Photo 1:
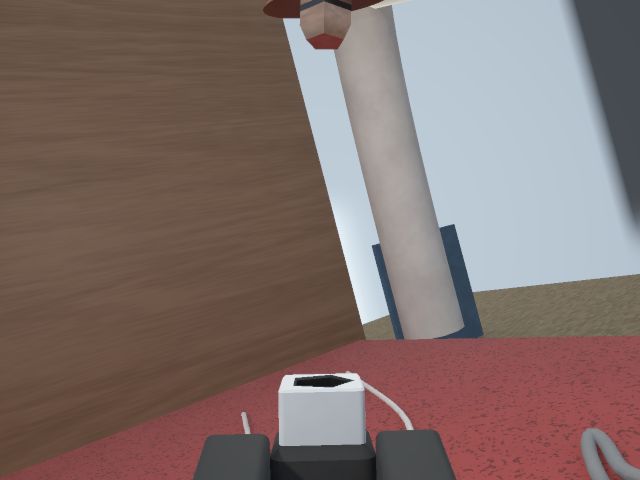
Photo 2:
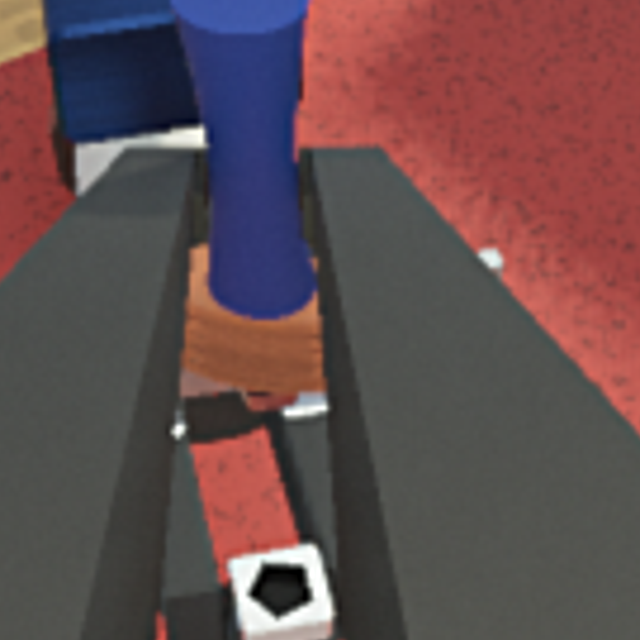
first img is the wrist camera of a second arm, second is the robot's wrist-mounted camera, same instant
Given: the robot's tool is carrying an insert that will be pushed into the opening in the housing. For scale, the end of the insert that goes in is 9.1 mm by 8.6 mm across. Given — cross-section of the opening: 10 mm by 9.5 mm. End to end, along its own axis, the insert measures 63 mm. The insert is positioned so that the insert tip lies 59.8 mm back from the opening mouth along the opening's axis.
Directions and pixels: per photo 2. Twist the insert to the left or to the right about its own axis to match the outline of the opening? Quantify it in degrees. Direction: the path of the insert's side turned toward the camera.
23 deg right
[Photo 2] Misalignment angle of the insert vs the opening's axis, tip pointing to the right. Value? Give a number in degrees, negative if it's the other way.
+2
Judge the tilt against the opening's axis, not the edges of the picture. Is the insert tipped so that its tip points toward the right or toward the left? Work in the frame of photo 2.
Its tip points toward the right.
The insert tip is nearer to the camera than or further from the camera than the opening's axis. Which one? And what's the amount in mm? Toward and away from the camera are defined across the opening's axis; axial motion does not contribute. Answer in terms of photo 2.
0.9 mm nearer
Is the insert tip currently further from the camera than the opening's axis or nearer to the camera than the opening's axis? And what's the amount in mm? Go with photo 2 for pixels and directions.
0.9 mm nearer
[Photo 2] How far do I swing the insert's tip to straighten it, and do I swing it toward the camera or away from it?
3°, toward the camera
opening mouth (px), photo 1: (321, 381)
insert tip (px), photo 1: (325, 42)
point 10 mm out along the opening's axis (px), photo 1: (319, 322)
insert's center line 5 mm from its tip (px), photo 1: (326, 15)
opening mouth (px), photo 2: (281, 588)
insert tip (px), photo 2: (270, 387)
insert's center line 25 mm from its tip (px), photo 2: (260, 265)
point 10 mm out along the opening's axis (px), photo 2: (282, 561)
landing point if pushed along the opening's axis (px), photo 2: (268, 593)
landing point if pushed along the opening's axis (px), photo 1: (333, 380)
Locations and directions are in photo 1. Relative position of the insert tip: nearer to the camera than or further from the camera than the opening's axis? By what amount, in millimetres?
0.5 mm further
